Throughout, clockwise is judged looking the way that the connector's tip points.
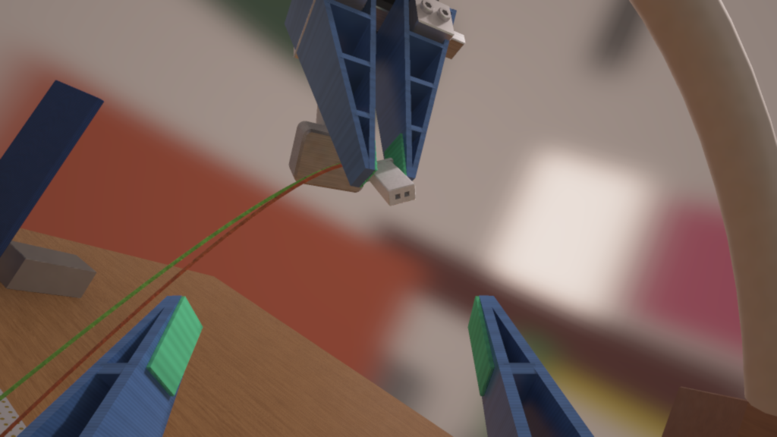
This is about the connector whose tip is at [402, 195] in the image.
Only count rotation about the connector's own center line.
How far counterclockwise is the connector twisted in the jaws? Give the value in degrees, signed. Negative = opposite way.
-25
